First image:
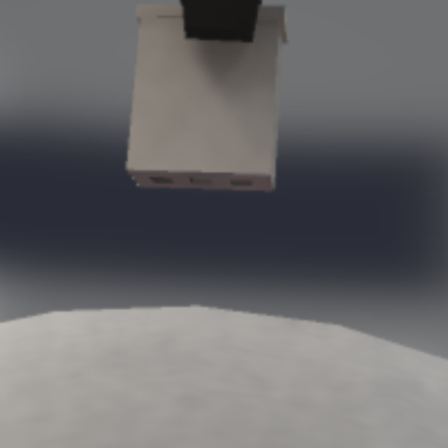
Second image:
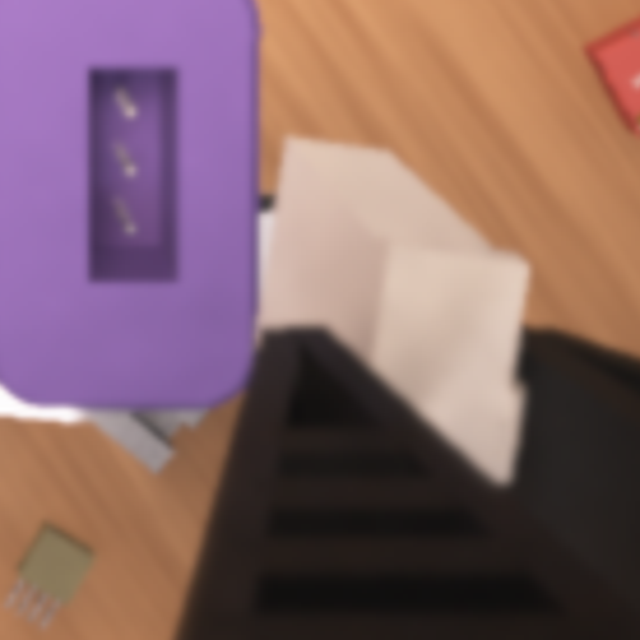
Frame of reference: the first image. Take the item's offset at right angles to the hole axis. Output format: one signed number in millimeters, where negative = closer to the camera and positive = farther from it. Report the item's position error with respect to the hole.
11.1
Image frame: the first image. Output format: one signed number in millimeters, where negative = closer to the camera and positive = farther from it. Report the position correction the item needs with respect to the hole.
-11.1
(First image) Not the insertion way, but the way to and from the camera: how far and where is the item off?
11.1 mm too far from the camera
